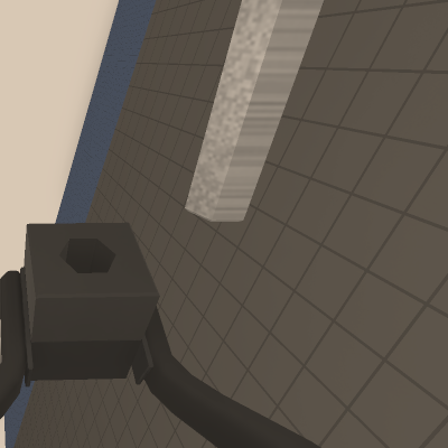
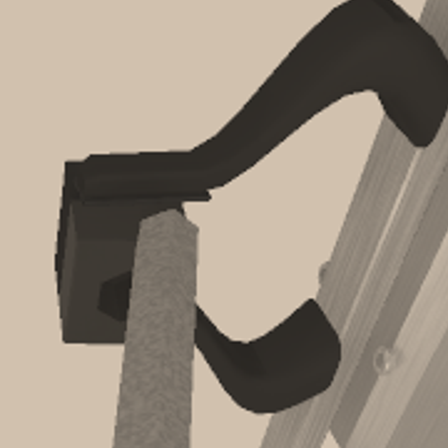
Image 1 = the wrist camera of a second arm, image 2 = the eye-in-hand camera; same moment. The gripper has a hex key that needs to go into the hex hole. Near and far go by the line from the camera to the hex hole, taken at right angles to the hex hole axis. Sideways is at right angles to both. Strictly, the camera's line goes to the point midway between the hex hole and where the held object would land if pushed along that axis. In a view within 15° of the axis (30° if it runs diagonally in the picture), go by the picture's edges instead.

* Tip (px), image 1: (213, 211)
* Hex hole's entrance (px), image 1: (87, 255)
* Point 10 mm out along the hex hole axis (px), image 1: (98, 205)
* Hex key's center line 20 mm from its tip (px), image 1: (262, 58)
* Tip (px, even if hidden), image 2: (166, 236)
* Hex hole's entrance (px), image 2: (125, 297)
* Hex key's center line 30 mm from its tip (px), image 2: (155, 378)
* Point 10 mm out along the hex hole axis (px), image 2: (132, 337)
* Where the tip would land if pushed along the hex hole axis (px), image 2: (156, 197)
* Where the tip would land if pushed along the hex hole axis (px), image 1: (190, 261)

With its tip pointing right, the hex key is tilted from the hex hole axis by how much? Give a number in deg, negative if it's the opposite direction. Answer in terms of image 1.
+5

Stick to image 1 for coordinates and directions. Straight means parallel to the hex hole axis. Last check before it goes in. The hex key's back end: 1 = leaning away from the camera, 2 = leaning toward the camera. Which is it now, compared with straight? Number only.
1

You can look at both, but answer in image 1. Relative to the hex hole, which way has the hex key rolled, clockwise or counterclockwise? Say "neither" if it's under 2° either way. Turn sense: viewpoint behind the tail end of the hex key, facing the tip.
neither

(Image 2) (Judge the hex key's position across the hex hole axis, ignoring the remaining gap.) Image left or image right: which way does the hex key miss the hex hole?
Image right

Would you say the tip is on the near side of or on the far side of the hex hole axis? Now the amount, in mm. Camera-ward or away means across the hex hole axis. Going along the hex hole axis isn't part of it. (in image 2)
Near side, 15 mm

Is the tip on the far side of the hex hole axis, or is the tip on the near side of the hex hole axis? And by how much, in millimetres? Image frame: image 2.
Near side, 15 mm
